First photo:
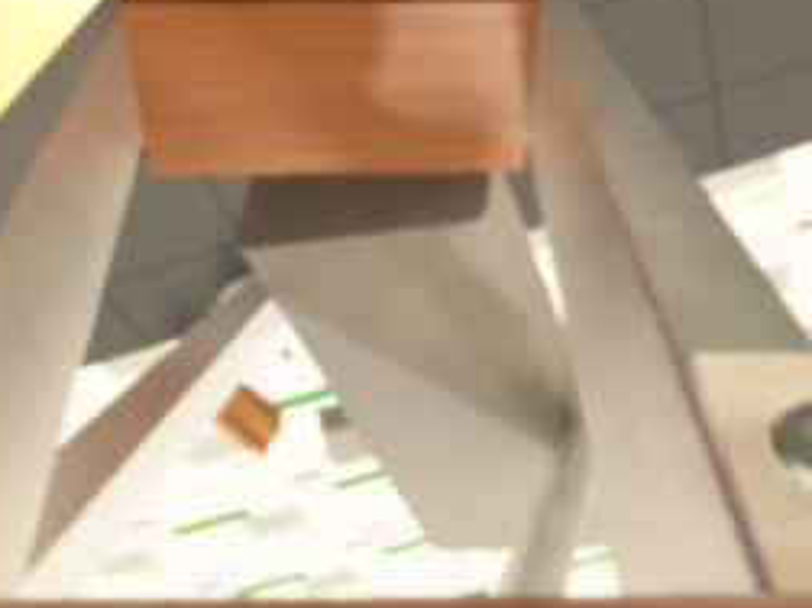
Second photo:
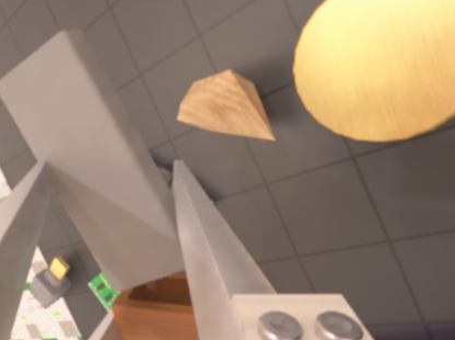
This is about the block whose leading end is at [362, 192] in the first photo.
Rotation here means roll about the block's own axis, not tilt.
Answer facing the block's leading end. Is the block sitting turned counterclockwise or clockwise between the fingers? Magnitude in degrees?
Counterclockwise, 24°
